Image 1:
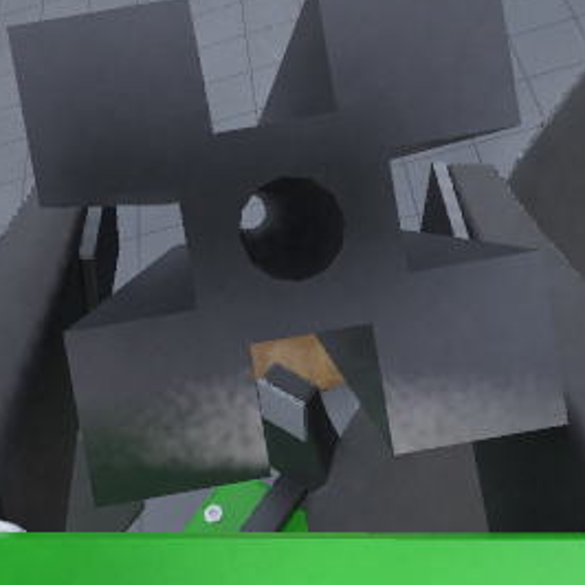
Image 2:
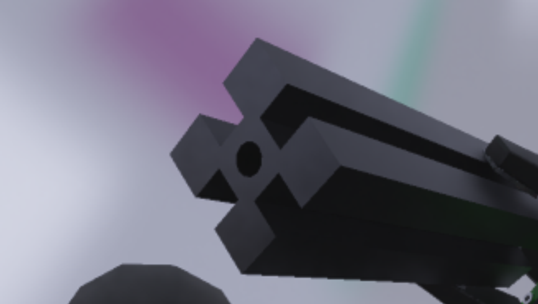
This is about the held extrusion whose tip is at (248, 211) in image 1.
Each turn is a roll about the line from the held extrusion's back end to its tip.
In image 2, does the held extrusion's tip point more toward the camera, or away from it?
Toward

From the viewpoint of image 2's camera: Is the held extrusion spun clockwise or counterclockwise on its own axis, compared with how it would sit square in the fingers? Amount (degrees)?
Clockwise, 11°

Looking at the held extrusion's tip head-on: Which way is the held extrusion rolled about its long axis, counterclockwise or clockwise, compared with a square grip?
Clockwise
